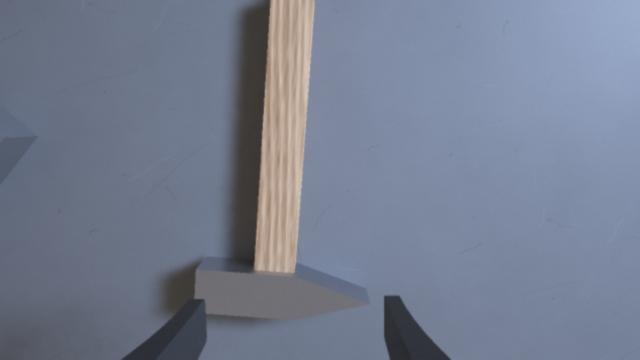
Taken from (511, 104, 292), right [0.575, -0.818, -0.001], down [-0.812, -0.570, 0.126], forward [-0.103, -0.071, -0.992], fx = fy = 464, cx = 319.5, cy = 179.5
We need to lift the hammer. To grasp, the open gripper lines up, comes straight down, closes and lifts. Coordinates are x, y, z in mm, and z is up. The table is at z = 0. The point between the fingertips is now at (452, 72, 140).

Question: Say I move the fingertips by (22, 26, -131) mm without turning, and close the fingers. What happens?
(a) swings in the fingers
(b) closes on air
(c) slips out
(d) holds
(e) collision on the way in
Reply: a

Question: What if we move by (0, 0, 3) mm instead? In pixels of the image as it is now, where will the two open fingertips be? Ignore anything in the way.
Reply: (203, 322) and (385, 319)

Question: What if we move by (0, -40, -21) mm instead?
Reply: (303, 351) and (457, 348)
